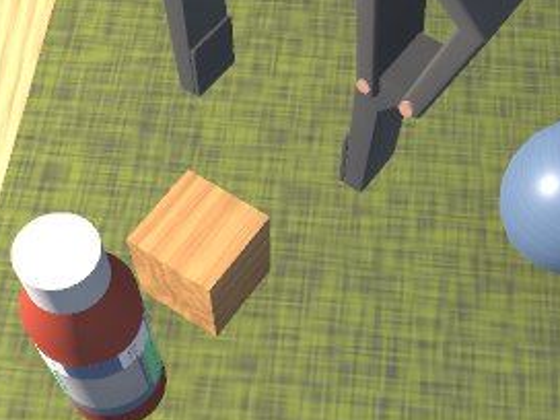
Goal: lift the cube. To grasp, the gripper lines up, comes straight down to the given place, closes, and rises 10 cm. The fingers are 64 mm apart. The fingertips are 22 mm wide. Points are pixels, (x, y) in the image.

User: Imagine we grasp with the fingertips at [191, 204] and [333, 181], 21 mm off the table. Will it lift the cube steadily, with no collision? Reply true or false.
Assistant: false
